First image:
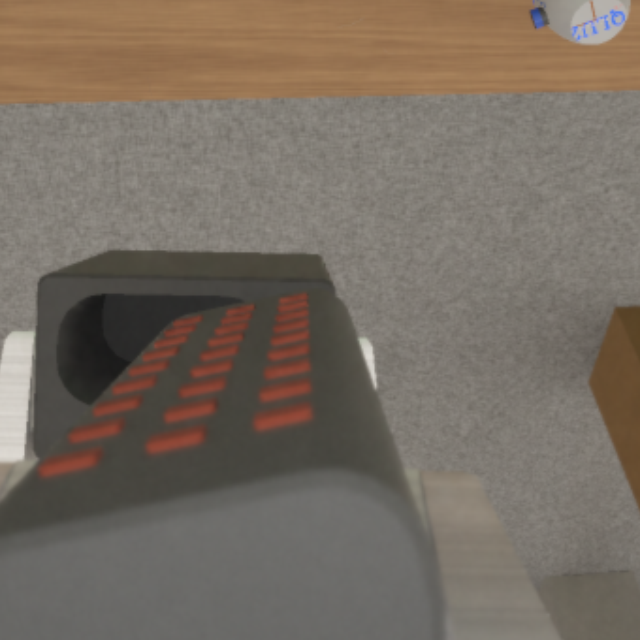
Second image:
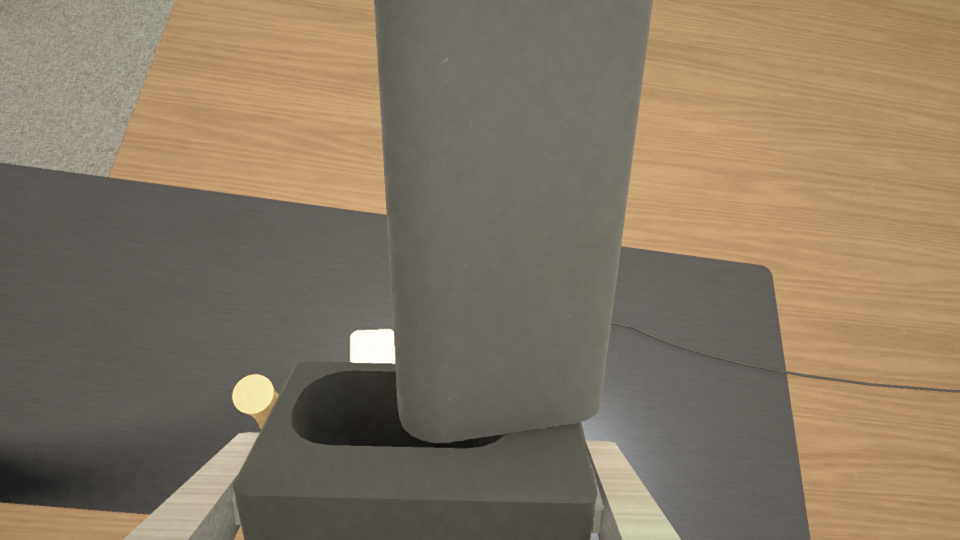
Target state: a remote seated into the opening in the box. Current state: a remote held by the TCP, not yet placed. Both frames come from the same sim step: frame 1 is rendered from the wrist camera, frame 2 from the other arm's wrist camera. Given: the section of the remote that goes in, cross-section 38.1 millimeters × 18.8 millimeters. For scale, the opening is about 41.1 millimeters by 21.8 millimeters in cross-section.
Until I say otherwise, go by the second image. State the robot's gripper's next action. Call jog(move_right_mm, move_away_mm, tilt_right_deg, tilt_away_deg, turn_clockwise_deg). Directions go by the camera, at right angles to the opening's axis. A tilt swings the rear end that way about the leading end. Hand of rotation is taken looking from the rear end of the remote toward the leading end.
jog(-17.9, -0.2, 1, 0, 13)

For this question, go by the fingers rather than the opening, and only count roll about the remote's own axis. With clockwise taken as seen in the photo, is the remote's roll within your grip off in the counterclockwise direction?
Yes

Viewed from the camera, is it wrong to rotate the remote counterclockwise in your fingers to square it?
Yes
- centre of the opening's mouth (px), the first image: [163, 351]
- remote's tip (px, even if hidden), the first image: [256, 348]
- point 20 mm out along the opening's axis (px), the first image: [150, 369]
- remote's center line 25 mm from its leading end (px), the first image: [250, 371]
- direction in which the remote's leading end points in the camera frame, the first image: [0.00, 0.03, 1.00]
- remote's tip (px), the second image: [499, 403]
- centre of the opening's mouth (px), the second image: [404, 406]
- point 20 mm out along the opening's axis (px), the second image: [401, 313]
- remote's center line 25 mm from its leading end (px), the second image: [504, 286]
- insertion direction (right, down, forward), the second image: [-0.03, 0.90, 0.43]
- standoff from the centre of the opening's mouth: 0.4 mm
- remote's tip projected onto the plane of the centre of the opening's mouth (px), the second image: [499, 405]
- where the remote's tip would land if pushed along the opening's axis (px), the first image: [256, 348]
